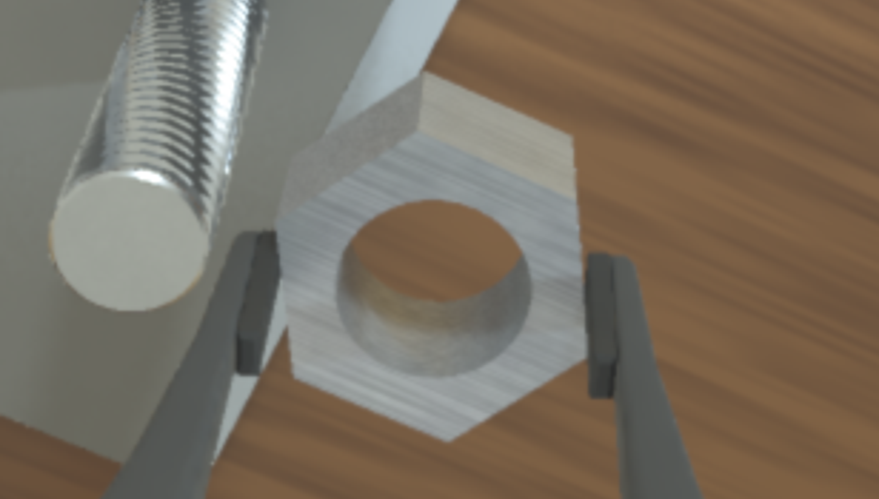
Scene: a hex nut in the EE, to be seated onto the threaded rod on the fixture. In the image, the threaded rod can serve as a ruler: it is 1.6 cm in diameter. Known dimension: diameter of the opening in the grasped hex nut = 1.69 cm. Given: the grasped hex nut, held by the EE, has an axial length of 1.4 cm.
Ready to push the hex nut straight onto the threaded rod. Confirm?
No. Move the hex nut 28.2 mm left and 11.9 mm to the far side. Then push it straight on.
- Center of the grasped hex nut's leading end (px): (438, 218)
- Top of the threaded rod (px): (128, 244)
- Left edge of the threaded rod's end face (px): (53, 232)
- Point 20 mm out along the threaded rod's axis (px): (91, 356)
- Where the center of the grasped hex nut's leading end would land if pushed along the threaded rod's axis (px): (439, 182)
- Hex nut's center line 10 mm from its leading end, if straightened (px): (437, 272)
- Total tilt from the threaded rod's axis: 2 degrees
